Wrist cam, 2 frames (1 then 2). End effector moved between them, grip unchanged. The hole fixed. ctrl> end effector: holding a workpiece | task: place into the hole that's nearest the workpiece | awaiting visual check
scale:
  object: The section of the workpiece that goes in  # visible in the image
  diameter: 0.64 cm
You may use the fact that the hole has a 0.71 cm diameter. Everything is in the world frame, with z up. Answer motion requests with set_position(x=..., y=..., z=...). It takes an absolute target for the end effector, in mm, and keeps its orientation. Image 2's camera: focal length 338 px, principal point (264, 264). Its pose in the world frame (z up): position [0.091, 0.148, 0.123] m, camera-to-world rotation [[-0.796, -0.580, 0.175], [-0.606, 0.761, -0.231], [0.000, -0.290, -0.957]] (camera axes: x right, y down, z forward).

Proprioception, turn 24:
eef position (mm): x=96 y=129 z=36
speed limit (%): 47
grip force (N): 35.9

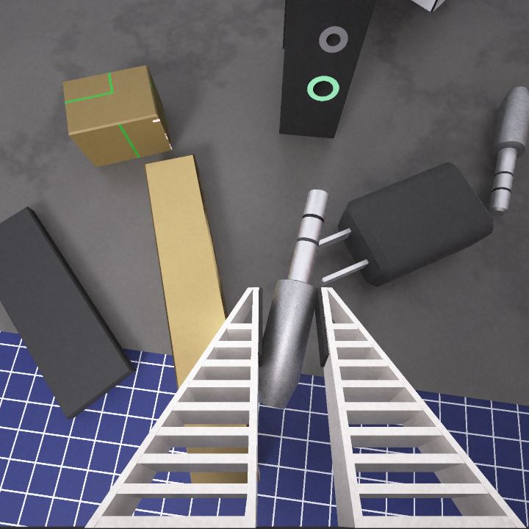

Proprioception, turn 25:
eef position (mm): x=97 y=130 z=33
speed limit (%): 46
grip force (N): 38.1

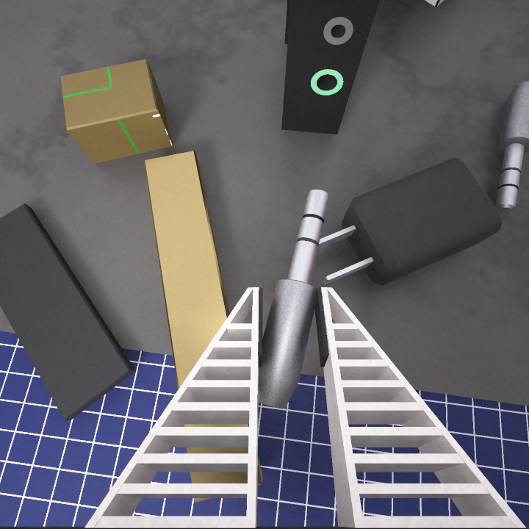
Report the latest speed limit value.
46%
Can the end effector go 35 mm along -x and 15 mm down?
set_position(x=62, y=130, z=18)
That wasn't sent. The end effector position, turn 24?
x=96 y=129 z=36
